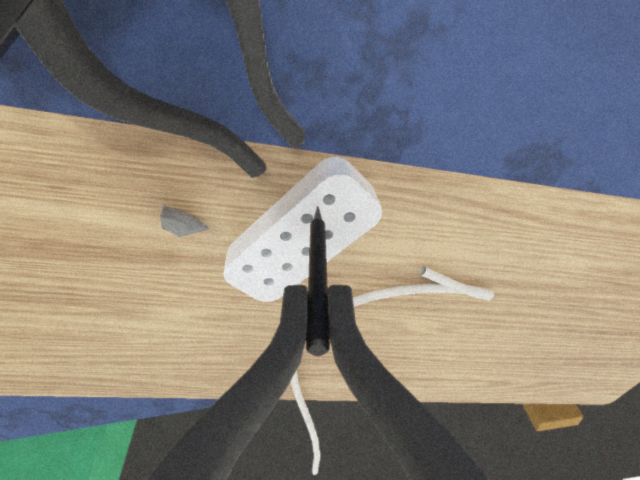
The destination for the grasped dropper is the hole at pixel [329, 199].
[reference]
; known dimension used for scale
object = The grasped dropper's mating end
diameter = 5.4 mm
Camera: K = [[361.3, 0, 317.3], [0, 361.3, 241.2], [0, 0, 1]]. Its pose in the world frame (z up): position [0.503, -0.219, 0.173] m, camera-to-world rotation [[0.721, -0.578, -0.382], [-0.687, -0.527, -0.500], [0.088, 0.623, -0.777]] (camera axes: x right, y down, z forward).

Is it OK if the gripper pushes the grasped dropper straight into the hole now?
Not yet. Swing the grasped dropper's tail end 4° right and 7° to the far side, pivoting on its tip. Move the grasped dropper 6.3 mm right and 2.4 mm to the near side. Then slide it straight in.
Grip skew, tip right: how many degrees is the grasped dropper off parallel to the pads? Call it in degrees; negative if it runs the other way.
0
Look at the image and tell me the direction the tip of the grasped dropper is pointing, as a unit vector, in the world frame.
[-0.01, -0.14, -0.99]
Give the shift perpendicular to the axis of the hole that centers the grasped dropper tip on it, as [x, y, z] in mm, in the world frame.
[6.6, -1.5, 0.0]
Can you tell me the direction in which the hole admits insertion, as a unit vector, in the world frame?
[0.00, 0.00, -1.00]
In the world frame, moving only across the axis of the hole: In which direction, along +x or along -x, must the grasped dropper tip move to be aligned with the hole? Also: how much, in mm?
6.6 mm +x
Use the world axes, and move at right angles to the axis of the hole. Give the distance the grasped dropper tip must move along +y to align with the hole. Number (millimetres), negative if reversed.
-1.5
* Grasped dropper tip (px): (317, 206)
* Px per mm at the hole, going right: 2.0
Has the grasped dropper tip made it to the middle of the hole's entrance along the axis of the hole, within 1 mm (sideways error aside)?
Yes
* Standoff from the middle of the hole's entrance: 0.7 mm
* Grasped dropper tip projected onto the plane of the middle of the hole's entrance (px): (317, 206)
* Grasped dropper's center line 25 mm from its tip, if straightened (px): (322, 237)
